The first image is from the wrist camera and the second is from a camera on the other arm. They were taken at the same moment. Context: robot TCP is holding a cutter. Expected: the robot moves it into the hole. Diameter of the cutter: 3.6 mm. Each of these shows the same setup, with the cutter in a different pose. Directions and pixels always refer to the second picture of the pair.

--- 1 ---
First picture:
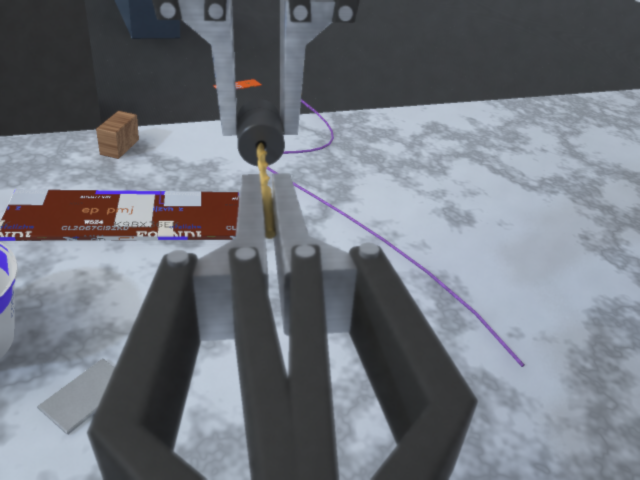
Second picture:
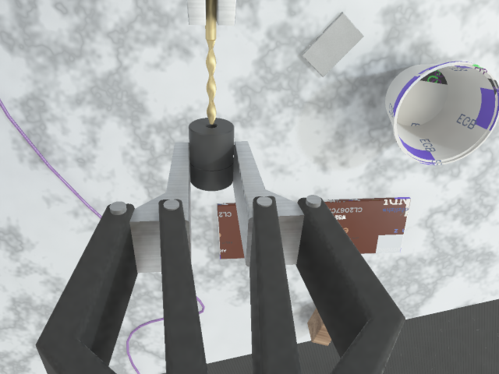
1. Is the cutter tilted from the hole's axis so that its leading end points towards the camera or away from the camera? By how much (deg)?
0.0 degrees
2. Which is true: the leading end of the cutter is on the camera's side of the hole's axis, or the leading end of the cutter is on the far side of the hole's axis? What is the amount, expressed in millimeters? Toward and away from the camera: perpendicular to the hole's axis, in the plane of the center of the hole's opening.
0.0 mm
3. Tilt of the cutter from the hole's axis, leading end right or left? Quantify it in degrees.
0.0 degrees
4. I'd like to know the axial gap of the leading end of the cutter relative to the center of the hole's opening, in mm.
1.2

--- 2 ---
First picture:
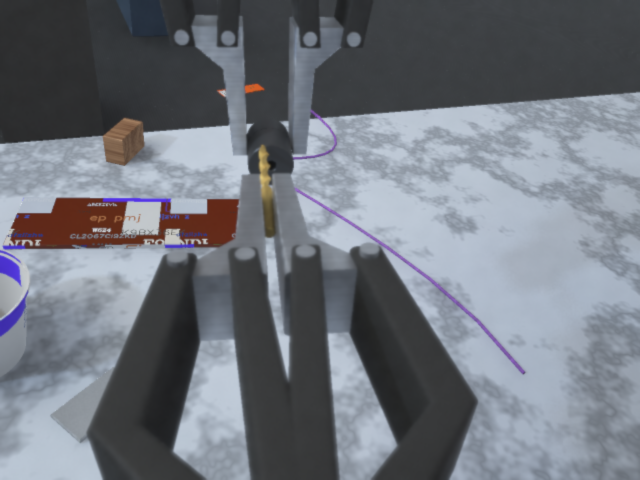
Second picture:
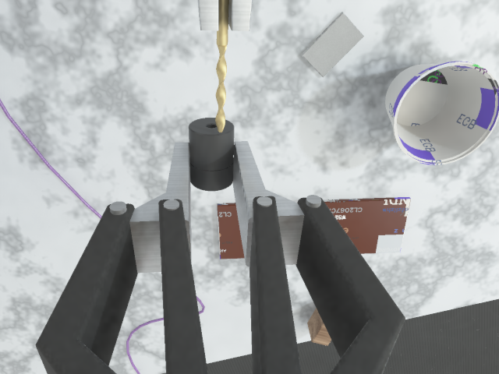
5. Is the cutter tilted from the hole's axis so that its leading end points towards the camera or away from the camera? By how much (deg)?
1.5 degrees away
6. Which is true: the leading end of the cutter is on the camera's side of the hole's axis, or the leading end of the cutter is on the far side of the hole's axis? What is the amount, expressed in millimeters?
7.4 mm to the camera's side
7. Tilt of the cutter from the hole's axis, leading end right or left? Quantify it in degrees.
1.0 degrees left
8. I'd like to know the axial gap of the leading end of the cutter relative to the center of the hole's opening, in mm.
1.2

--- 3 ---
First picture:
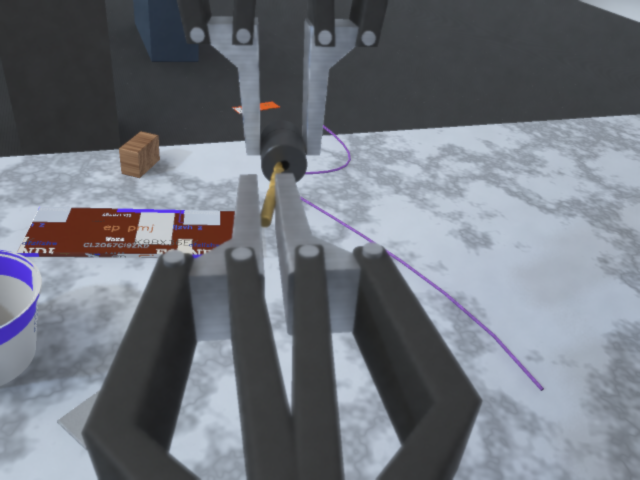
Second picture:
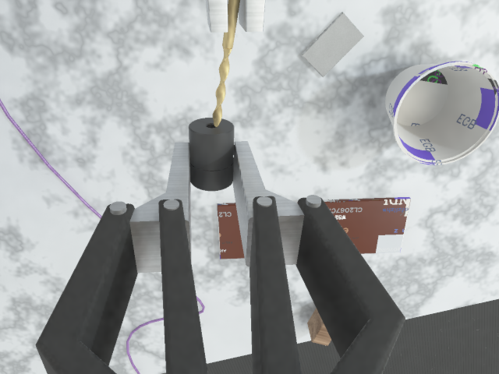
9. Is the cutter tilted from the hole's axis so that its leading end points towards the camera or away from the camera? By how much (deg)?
9.2 degrees away
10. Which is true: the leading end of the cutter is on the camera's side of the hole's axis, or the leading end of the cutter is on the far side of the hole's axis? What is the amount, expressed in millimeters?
0.1 mm to the far side
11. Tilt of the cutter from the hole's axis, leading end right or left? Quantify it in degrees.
7.3 degrees left
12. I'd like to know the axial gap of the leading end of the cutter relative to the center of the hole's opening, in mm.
0.5
